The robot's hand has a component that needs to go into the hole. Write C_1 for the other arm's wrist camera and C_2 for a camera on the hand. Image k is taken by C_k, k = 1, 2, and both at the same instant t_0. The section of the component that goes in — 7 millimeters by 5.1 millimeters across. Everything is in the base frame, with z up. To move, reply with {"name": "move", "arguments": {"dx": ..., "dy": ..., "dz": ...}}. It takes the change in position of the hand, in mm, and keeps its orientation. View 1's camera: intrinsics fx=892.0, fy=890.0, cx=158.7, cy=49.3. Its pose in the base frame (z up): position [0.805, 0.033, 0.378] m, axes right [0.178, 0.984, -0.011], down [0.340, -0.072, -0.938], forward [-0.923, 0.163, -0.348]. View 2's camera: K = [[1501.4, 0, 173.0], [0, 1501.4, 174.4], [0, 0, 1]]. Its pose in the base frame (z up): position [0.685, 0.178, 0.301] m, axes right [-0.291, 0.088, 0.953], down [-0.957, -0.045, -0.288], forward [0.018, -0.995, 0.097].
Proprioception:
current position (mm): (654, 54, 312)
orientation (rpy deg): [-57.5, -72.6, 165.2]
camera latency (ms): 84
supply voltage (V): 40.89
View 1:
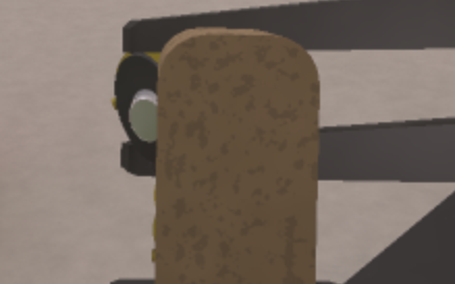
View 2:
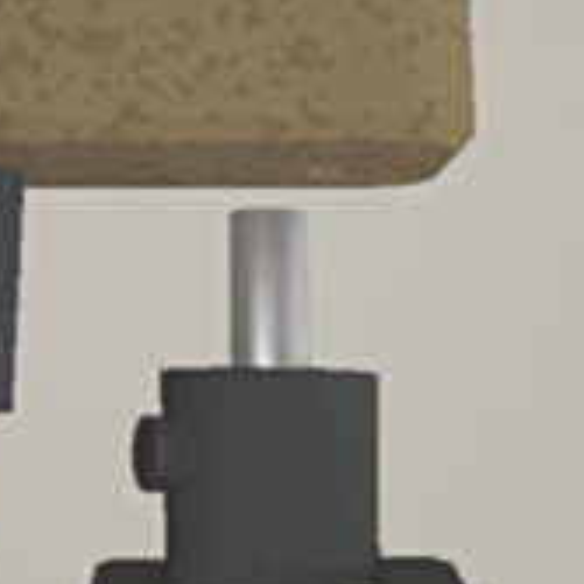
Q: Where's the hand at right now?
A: (654, 54, 312)
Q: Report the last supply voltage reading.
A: 40.89 V
